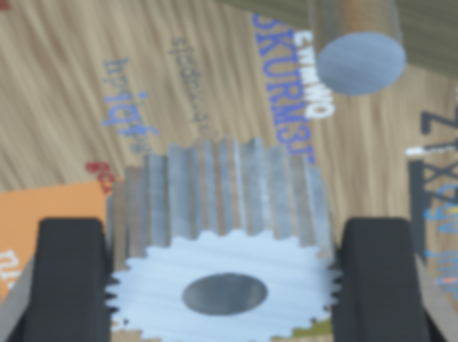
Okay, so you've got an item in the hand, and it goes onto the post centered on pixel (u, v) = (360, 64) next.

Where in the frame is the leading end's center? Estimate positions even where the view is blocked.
[217, 205]
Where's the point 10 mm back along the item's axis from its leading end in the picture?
[223, 278]
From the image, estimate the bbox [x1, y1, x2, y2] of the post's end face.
[315, 32, 405, 95]
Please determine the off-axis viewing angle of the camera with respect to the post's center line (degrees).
46
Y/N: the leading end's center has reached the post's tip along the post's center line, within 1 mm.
Yes
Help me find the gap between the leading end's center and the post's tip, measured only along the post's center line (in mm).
0.9
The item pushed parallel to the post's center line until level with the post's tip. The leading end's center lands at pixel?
[217, 199]
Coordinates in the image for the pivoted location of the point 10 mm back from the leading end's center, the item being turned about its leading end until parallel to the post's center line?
[218, 277]
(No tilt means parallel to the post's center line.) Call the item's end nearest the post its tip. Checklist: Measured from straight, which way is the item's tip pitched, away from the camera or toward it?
The tip is pitched 2° toward the camera.
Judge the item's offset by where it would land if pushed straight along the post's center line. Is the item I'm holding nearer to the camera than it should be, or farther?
It's farther than it should be.
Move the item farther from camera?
No
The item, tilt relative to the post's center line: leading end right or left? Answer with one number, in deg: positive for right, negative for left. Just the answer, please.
-3
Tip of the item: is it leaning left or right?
Left.
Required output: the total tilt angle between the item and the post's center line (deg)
3
